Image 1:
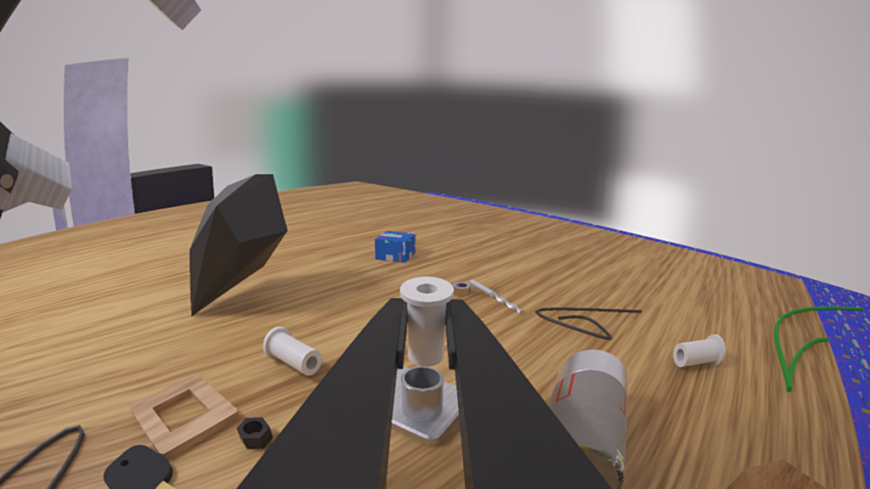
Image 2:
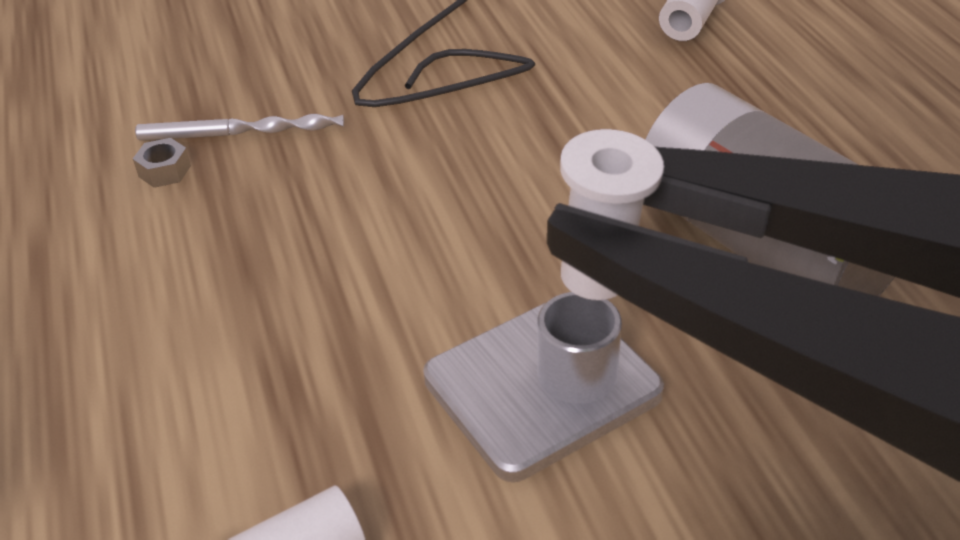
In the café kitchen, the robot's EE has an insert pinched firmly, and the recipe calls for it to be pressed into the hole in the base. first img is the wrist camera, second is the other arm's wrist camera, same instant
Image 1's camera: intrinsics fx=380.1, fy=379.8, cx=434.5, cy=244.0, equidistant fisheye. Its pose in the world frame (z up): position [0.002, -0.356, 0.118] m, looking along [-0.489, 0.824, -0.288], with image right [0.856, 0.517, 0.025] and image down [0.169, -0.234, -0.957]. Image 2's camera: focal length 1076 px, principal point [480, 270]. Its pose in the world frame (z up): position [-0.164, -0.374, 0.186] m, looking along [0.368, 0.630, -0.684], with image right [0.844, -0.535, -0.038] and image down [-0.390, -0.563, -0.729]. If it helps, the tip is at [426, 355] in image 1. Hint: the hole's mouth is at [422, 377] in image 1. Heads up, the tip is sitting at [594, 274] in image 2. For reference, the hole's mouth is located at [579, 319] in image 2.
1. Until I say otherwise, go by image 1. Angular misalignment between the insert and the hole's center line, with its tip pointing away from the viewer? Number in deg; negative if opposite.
4.5
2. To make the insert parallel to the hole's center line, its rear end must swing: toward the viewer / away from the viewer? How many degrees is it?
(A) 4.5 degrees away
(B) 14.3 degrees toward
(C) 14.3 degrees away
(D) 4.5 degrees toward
A
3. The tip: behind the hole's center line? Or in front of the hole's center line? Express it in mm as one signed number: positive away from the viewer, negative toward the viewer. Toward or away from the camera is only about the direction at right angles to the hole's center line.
-2
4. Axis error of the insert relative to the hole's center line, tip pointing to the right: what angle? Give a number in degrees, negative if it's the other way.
0.3
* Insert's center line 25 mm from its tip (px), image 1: [426, 300]
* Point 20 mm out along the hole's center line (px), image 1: [422, 336]
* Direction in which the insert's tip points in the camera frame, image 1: [-0.02, 0.93, 0.36]
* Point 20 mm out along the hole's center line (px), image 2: [582, 249]
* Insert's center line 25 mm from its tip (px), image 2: [609, 181]
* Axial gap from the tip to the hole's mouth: 13 mm
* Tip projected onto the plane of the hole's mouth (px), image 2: [592, 318]
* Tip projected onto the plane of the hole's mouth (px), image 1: [425, 381]
